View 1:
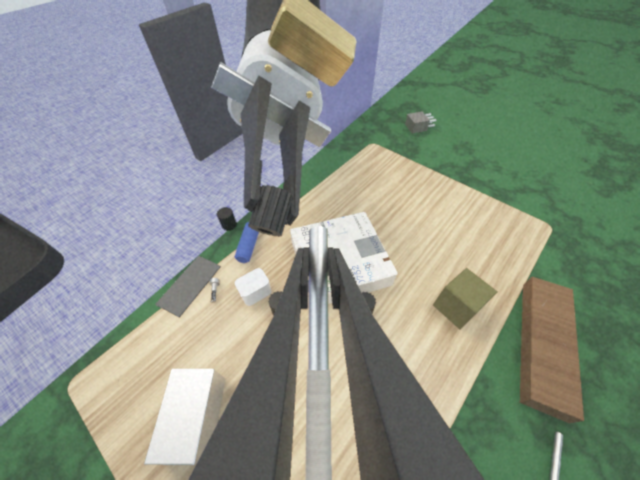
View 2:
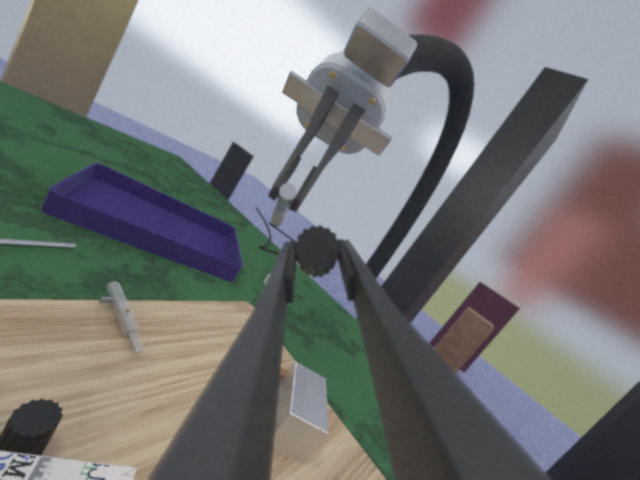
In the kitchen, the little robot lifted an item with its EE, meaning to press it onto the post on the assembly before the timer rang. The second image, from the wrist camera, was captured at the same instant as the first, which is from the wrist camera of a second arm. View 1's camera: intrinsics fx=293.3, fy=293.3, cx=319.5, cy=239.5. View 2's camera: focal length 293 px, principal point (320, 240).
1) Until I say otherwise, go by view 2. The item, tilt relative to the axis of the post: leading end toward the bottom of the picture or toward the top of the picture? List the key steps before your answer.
Leading end at (316, 258)
20 mm back along its center line: (317, 247)
If it were straight, that would be at (326, 258)
The difference has a component of 10.5 px toward the top of the picture
At about 2.61 px/mm, that's 10.5 / 2.61 = 4.0 mm
Its tail end leans asin(4.0 / 20) = 12° that way, so its leading end points toward the bottom of the picture
=> down
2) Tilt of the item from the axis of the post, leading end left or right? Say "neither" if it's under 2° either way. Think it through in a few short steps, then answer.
Leading end at (316, 258)
20 mm back along its center line: (317, 247)
If it were straight, that would be at (326, 258)
The difference has a component of 8.7 px left
At about 2.55 px/mm, that's 8.7 / 2.55 = 3.4 mm
Its tail end leans asin(3.4 / 20) = 10° that way, so its leading end points right
=> right
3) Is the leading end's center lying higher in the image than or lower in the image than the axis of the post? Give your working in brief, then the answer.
Leading end at (316, 258), post at (288, 191)
Gap along the axis ≈ 6.6 mm
Pushed straight on, it lands at (314, 258)
Its miss has a component of 66.5 px toward the bottom of the picture
Scale that way ≈ 2.11 px/mm
Offset = 66.5 / 2.11 = 31.5 mm
=> lower
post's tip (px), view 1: (318, 229)
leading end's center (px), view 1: (265, 231)
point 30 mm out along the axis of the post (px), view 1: (318, 167)
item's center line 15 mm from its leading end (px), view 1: (273, 203)
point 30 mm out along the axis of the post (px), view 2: (295, 172)
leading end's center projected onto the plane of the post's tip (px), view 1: (264, 243)
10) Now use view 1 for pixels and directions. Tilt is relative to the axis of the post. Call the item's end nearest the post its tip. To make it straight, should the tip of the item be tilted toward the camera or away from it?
The tip should be tilted 7° toward the camera.
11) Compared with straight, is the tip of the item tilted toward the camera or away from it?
The tip is tilted 7° away from the camera.
